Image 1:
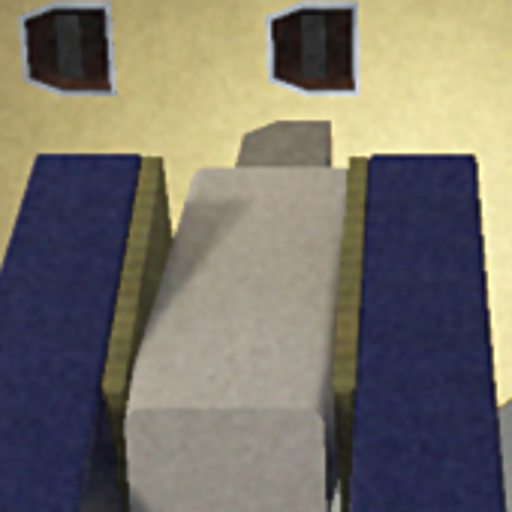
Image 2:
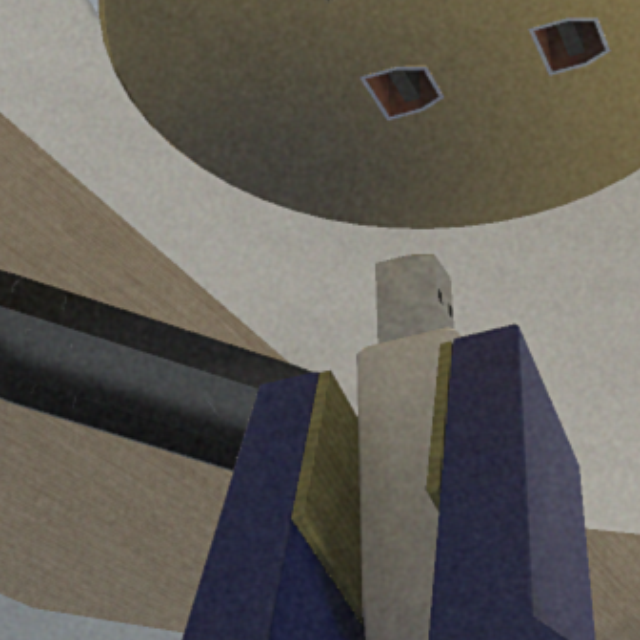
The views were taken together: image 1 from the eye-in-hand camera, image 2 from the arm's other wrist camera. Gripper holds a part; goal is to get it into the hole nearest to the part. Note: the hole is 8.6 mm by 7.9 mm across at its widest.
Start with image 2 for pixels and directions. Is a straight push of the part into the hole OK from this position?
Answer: Yes. It's lined up and straight, so push it straight in.
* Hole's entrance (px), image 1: x=313, y=49
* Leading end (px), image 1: x=288, y=164
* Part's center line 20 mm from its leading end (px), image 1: x=268, y=269
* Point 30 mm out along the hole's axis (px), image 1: x=287, y=170
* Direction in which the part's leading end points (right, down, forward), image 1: [0.00, -0.36, 0.93]
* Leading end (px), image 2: x=415, y=271
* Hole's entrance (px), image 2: x=404, y=90
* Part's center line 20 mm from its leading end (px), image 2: x=422, y=415
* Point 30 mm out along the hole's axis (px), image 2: x=415, y=277
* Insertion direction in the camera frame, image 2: [-0.10, -0.85, 0.51]
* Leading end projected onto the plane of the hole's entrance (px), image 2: x=404, y=91
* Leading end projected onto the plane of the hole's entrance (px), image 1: x=313, y=47
